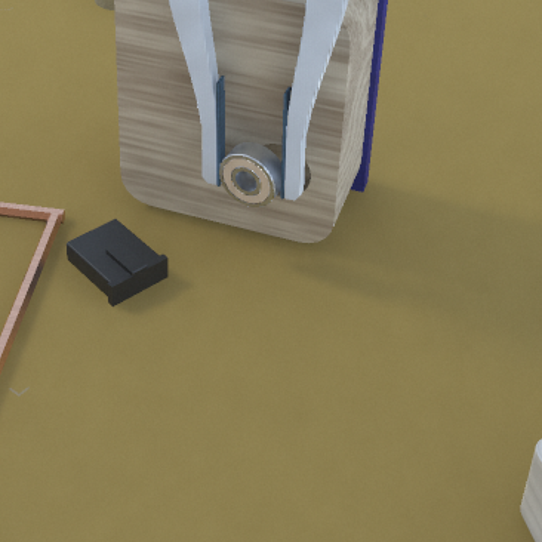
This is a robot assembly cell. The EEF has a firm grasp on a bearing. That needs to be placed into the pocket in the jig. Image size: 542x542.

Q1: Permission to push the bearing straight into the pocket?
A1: No. Swing the bearing's rear end 9° right and 3° towards the camera, pivoting on its leading end. Move the bearing 5.4 mm right and 0.6 mm away from the camera. Then push it straight in.
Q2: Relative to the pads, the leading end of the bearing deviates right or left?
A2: Right
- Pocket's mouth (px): (279, 170)
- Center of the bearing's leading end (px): (257, 168)
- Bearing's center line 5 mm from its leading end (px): (248, 178)
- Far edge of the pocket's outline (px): (267, 192)
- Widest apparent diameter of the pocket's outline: 65 px
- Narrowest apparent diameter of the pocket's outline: 49 px
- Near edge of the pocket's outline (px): (291, 148)
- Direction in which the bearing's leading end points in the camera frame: [0.54, -0.51, 0.67]
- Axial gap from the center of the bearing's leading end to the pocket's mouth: 4.3 mm
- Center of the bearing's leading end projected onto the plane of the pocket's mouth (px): (262, 159)
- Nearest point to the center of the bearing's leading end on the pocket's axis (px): (274, 180)
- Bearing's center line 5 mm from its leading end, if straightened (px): (251, 179)
